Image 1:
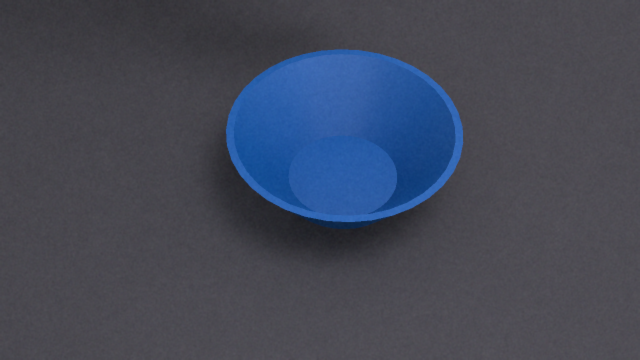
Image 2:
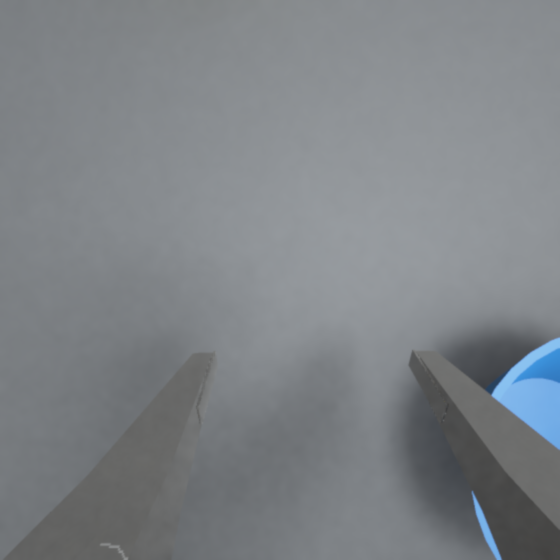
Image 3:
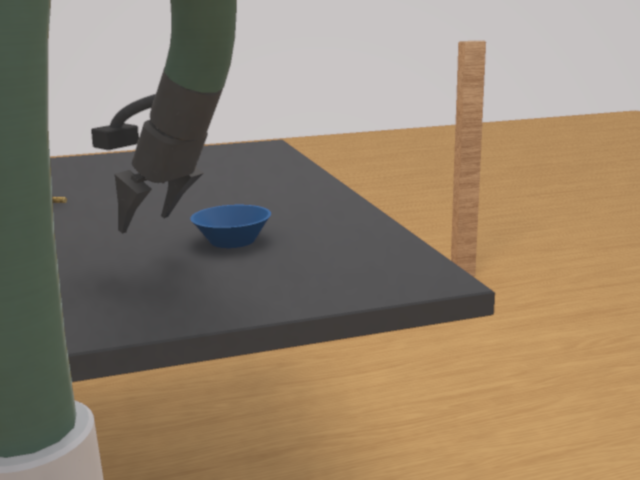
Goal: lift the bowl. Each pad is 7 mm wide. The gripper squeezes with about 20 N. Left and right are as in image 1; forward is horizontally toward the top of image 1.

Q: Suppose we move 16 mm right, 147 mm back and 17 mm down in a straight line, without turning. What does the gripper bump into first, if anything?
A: The bowl
